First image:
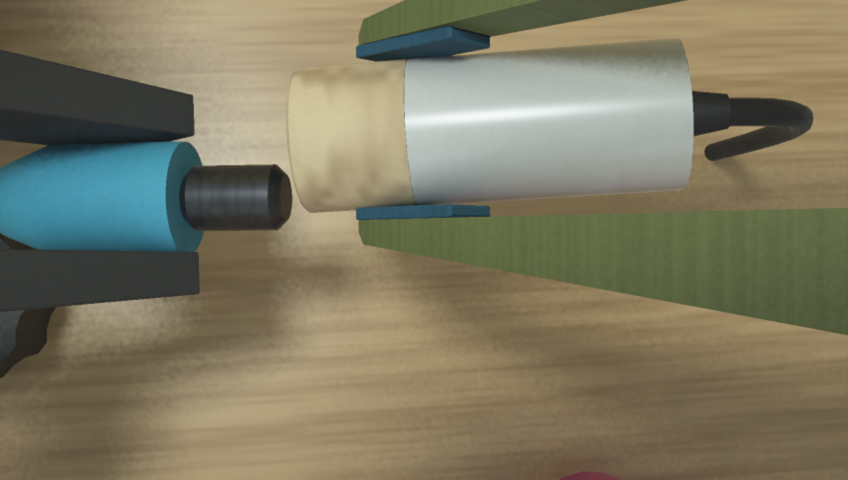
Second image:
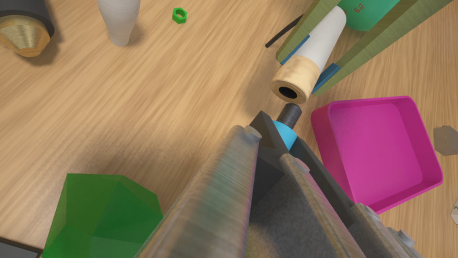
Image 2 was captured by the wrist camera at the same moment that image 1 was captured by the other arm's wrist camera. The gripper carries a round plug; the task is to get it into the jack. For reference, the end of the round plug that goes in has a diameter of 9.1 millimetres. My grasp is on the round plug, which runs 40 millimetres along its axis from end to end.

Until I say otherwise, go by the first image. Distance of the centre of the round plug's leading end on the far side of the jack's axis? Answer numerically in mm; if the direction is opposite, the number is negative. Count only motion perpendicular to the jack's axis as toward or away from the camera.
0.3
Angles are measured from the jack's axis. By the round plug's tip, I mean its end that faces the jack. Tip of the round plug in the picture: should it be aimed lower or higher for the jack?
higher
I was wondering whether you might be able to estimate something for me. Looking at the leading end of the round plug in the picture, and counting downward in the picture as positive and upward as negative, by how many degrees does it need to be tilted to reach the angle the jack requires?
-3°
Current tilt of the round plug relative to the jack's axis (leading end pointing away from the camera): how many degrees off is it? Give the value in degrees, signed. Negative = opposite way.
-1
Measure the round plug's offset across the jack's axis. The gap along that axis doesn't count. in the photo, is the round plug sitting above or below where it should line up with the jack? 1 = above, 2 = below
2
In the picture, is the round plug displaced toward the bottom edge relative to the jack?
Yes
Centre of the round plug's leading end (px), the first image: (286, 197)
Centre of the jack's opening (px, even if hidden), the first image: (304, 141)
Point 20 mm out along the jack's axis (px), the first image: (162, 151)
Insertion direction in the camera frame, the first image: [0.99, -0.06, -0.11]
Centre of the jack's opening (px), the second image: (287, 92)
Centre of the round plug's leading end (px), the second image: (294, 106)
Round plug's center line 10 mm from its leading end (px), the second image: (285, 123)
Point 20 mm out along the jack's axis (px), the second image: (269, 127)
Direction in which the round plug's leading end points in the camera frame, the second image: [0.53, -0.81, 0.25]
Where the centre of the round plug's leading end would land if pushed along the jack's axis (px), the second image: (297, 101)
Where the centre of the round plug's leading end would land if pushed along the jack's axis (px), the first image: (308, 195)
